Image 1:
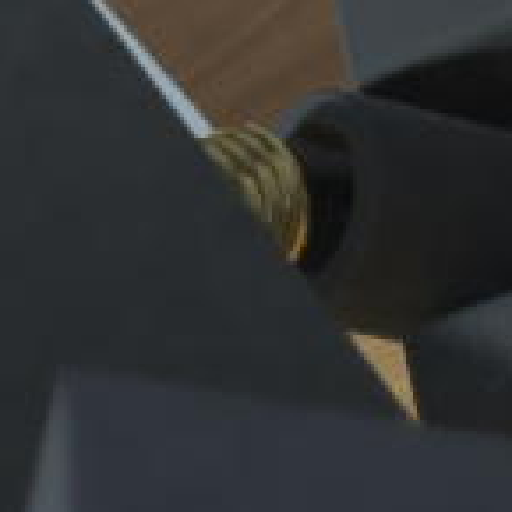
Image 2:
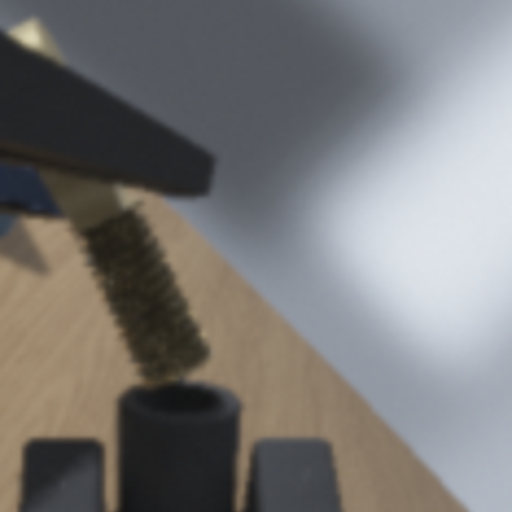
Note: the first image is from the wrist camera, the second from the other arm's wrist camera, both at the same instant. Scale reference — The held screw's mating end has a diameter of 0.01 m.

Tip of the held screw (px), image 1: [260, 196]
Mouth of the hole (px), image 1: [304, 202]
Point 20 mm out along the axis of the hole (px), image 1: [39, 142]
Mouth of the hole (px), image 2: [179, 398]
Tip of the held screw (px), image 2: [178, 371]
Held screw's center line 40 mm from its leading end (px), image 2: [34, 69]
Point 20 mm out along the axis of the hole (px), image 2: [182, 236]
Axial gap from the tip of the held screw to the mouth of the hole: 3.5 mm
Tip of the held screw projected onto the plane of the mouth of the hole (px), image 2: [177, 397]
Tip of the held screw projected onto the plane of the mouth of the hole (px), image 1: [304, 206]

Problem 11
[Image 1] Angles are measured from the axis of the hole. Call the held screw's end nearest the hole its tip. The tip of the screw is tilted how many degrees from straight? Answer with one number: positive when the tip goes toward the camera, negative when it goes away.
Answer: -11°

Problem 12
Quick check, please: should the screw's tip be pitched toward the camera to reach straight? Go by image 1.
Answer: Yes

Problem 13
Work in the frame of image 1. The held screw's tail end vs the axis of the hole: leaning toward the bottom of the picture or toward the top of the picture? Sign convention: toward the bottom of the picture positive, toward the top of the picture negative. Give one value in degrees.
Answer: 23

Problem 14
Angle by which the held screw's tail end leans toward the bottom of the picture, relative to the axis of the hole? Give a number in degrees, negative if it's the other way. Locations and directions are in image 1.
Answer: 23
